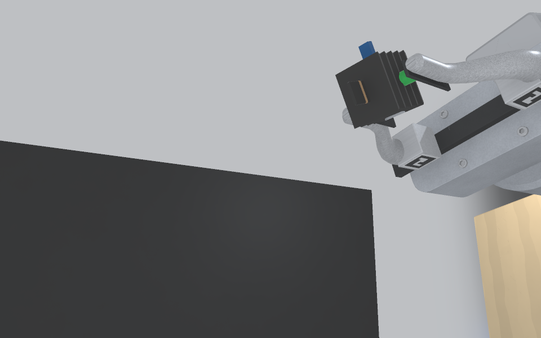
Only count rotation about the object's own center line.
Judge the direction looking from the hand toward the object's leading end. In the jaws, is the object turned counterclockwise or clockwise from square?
Counterclockwise
